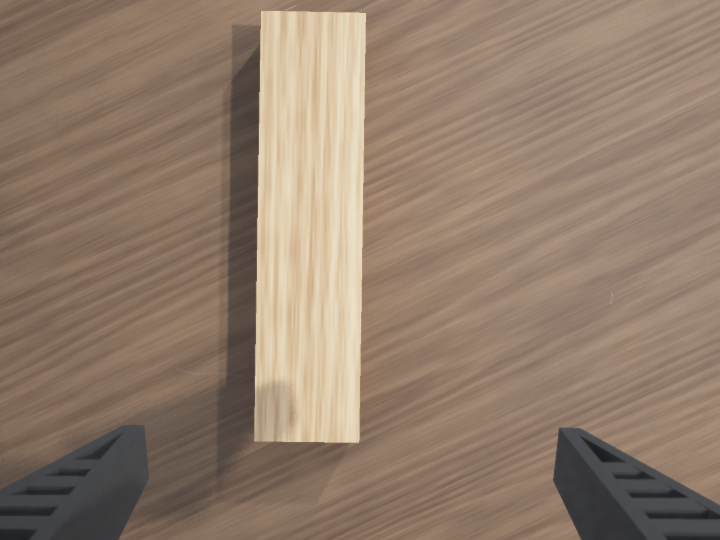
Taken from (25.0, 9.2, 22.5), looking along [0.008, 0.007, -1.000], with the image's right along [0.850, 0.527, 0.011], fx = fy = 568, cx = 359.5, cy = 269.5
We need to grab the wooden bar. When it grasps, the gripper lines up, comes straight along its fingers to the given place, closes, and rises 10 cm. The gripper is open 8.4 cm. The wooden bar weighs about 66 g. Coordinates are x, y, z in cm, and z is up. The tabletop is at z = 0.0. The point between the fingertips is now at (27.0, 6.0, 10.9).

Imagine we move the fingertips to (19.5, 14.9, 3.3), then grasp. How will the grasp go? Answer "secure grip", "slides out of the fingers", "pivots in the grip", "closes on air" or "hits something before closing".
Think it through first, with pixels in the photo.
Open fingertips: (179, 38) and (428, 41)
Their height above the table: 3.3 cm
Way in: clear.
Between the pads: nothing. They close 1.4 cm short of it.
Answer: closes on air

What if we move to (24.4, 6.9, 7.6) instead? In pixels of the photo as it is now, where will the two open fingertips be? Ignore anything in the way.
(126, 332) and (446, 334)

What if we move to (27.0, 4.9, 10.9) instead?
(121, 496) and (530, 498)

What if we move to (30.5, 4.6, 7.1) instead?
(283, 520) and (591, 521)

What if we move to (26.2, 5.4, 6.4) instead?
(170, 403) and (467, 405)

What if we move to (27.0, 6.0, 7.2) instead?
(196, 408) and (507, 410)
